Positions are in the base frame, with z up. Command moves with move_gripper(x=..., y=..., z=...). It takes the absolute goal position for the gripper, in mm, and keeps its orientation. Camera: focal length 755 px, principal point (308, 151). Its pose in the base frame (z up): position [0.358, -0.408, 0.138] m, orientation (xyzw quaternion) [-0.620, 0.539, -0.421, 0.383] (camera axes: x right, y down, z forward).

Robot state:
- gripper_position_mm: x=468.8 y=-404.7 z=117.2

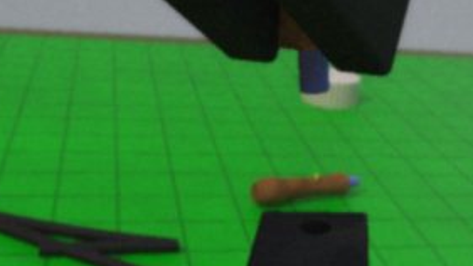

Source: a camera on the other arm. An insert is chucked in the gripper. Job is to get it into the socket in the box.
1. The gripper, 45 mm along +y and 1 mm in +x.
move_gripper(x=469.8, y=-359.7, z=117.2)

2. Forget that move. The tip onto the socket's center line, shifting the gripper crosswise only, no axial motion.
move_gripper(x=468.8, y=-404.7, z=117.2)
